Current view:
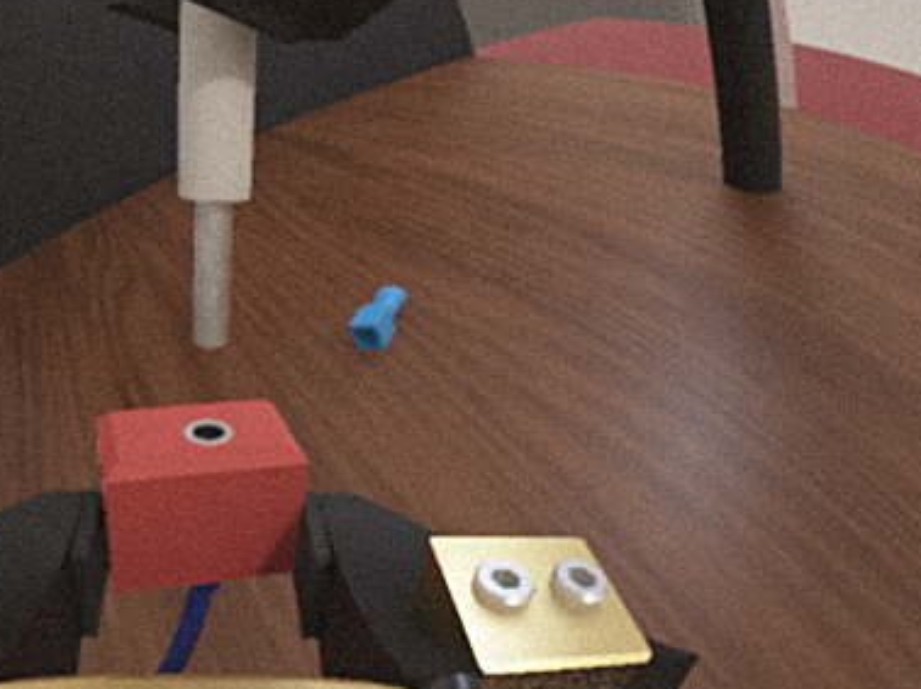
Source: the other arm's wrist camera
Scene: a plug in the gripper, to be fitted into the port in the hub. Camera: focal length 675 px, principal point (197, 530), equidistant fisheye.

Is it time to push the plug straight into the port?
Yes. It's lined up and straight, so guide it straight in.
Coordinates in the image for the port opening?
(208, 432)
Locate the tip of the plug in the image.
(210, 345)
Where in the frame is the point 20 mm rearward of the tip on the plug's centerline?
(214, 177)
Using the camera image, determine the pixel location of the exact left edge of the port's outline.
(191, 431)
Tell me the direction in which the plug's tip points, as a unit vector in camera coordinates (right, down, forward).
[-0.02, 0.79, 0.61]
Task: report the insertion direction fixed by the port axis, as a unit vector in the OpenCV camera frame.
[-0.01, 0.78, 0.62]
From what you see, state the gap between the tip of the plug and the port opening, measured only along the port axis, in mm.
12 mm
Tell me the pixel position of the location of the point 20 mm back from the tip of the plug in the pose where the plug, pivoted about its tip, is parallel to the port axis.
(213, 177)
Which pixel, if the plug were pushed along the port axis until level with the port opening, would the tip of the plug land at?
(208, 432)
